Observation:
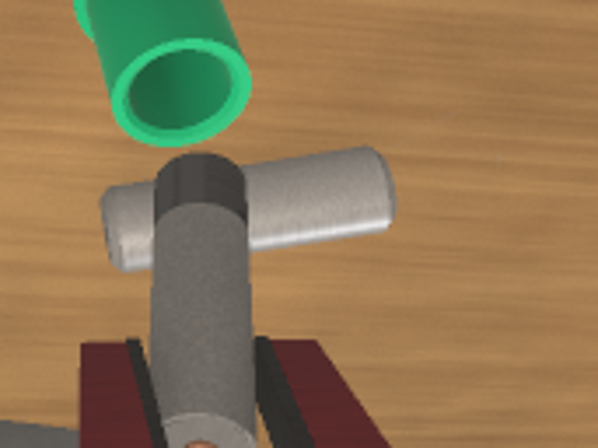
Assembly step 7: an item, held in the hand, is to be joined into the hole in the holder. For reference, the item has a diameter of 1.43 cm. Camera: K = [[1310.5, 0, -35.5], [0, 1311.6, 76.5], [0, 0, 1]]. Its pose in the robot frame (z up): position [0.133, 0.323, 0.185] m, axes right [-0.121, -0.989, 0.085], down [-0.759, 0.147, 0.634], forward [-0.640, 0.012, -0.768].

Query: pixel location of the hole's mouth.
(181, 94)
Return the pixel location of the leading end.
(200, 184)
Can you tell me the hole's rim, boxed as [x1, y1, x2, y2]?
[129, 53, 233, 133]
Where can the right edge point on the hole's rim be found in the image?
(232, 78)
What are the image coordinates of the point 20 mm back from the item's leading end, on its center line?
(200, 277)
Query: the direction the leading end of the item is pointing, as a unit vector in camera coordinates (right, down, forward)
[0.14, -0.62, 0.77]
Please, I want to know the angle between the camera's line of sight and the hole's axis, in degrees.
43
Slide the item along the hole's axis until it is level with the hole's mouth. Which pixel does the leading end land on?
(186, 139)
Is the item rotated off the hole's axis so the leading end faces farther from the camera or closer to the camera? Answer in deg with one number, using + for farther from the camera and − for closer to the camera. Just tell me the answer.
5
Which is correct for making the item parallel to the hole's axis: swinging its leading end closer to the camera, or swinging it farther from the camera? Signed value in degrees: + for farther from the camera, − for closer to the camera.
-5
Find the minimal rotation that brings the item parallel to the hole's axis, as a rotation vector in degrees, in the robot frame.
[13, -2, 0]
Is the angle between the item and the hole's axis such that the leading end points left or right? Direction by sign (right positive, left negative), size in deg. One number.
12
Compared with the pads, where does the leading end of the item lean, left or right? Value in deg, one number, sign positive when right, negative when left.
9
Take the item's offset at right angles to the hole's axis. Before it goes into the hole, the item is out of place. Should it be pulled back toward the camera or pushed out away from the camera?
Pulled back
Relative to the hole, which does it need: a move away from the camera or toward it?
toward
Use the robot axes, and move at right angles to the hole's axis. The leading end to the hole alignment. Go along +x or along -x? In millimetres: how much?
9.8 mm +x
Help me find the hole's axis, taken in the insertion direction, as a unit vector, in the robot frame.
[0.00, 0.00, -1.00]
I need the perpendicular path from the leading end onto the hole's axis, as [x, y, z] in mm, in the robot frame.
[9.8, 0.6, 0.0]
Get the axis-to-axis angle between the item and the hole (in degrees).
13
